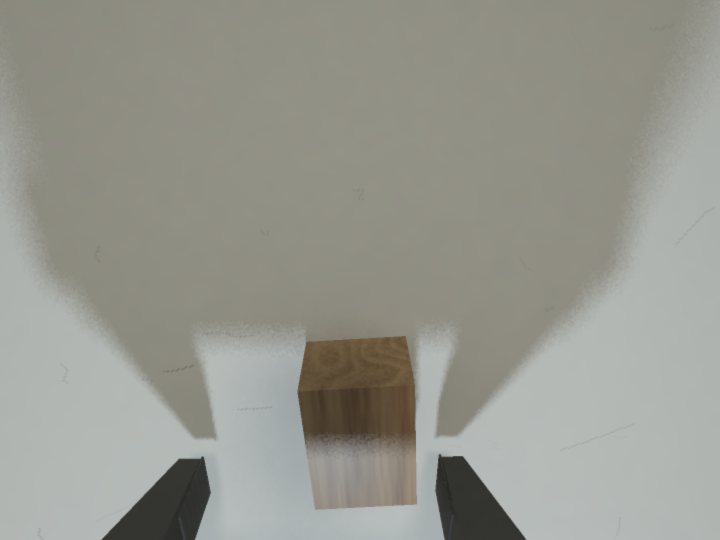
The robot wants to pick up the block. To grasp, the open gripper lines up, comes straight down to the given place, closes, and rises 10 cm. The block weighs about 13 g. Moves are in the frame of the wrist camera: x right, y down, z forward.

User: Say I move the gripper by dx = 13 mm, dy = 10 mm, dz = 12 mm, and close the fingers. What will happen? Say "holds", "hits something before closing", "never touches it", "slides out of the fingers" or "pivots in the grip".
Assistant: never touches it

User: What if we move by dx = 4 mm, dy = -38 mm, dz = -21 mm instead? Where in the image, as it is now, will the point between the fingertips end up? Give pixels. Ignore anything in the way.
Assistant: (330, 353)
